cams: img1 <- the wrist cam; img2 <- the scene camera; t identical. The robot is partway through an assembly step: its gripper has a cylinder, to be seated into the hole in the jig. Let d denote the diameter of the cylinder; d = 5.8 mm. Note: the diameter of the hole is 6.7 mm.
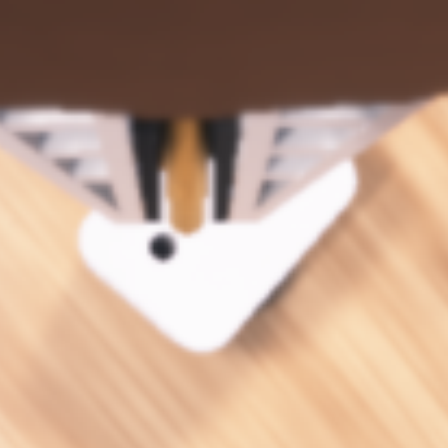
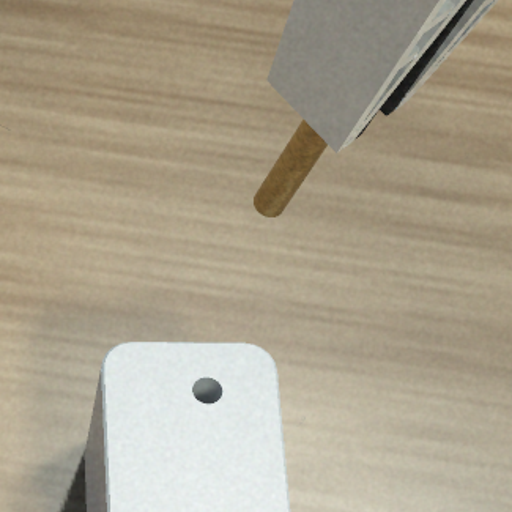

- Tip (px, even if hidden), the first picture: (187,219)
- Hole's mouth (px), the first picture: (163,246)
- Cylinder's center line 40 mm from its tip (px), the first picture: (186,141)
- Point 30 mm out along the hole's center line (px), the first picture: (170,237)
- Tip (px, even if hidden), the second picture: (267,205)
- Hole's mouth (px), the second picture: (207,390)
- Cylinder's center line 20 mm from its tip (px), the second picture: (308,142)
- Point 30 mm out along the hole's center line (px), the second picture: (230,317)
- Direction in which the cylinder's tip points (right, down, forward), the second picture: [-0.17, 0.34, 0.92]
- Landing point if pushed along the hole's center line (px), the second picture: (207,393)
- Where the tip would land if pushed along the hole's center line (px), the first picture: (165,244)

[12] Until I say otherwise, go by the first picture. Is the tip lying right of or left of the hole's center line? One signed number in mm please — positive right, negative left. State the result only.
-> 0

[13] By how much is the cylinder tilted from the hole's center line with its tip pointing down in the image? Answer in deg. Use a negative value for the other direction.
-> 9

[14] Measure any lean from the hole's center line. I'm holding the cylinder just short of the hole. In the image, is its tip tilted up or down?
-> Down

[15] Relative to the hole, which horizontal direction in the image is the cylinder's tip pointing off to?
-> Right

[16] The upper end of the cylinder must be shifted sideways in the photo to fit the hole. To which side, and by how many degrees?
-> Right, 4°

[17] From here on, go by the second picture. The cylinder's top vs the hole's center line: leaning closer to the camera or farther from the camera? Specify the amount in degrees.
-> Closer, 1 deg
